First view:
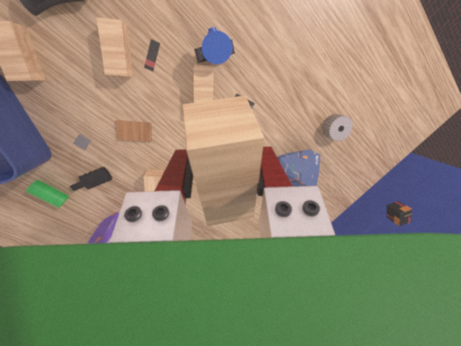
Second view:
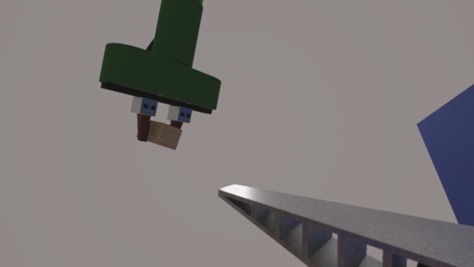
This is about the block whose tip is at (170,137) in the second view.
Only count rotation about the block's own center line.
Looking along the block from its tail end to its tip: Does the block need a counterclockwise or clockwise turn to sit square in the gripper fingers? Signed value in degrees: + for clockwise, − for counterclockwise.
10
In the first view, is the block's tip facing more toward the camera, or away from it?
away
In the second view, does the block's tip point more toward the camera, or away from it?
toward
